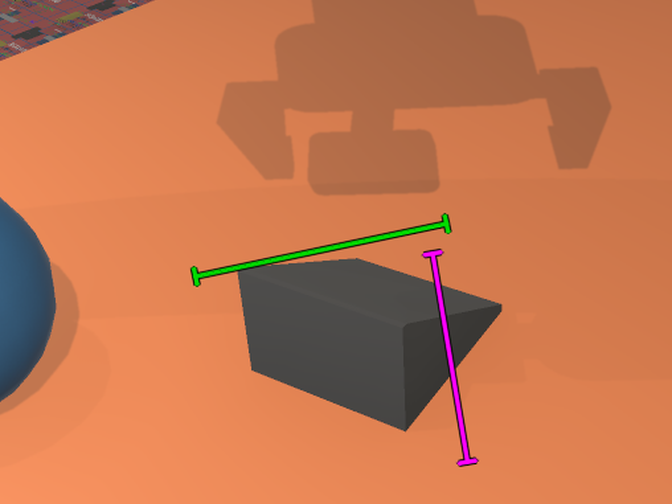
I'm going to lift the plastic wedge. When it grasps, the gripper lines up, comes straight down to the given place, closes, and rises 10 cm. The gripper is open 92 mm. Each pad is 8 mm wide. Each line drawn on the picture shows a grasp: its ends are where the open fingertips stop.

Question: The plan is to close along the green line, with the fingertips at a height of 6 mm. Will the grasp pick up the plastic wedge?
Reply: No
